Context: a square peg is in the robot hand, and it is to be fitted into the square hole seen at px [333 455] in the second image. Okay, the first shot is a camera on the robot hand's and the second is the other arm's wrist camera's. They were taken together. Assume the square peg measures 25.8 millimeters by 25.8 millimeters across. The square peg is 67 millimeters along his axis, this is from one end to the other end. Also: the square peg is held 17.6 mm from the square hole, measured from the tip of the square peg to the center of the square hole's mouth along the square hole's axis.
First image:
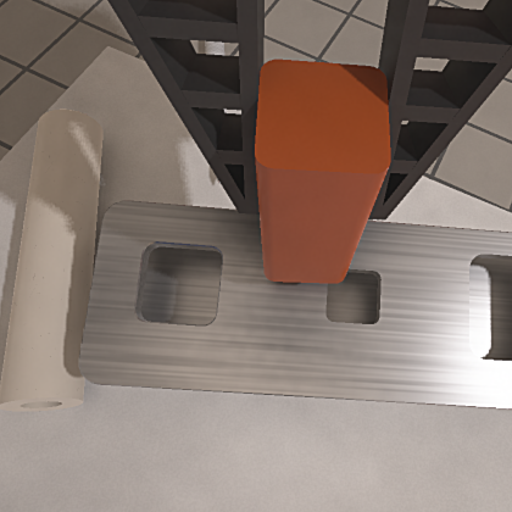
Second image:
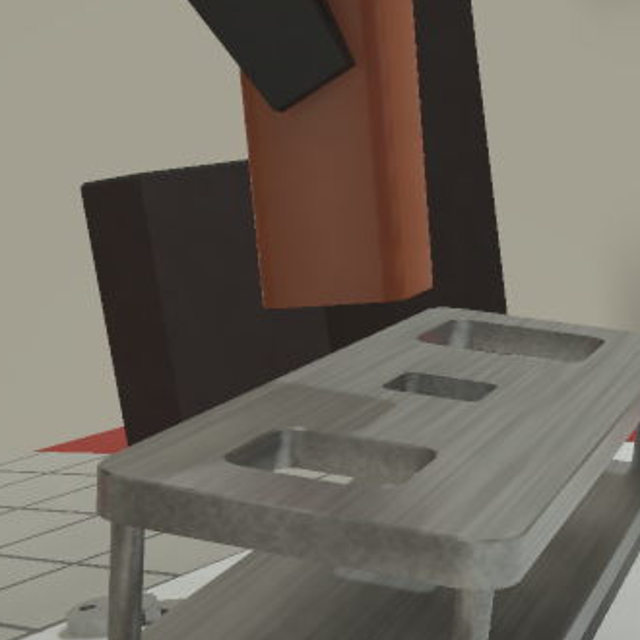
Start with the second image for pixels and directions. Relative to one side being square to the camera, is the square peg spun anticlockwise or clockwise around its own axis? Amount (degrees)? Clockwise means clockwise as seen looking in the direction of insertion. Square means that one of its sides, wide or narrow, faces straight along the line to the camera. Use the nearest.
Clockwise, 17 degrees
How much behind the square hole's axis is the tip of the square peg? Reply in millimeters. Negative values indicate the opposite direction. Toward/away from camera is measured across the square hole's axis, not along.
44
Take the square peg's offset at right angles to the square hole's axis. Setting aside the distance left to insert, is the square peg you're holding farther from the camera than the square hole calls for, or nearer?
Farther
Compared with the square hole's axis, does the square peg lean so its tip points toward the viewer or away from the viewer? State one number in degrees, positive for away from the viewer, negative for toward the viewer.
-4
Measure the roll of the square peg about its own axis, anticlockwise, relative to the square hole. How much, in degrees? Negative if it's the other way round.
3
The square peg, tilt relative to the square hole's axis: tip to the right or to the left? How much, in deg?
Right, 10 degrees
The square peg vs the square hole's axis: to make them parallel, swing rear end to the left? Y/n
No
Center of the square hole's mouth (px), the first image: (179, 283)
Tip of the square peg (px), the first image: (305, 244)
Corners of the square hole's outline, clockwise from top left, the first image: (144, 241), (223, 247), (214, 325), (133, 320)
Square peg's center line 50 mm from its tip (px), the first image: (317, 161)
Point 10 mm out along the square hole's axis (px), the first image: (172, 279)
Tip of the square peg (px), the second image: (350, 297)
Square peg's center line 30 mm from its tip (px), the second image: (334, 122)
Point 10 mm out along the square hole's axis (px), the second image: (339, 391)
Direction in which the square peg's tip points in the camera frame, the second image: [0.09, 0.96, 0.26]
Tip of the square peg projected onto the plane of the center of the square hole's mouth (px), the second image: (342, 393)
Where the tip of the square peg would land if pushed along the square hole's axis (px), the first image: (304, 254)
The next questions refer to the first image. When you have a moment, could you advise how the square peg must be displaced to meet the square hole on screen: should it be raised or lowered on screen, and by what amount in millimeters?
Lowered, 11 mm
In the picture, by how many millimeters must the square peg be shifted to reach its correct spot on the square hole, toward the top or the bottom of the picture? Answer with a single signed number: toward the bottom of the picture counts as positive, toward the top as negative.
+11 mm
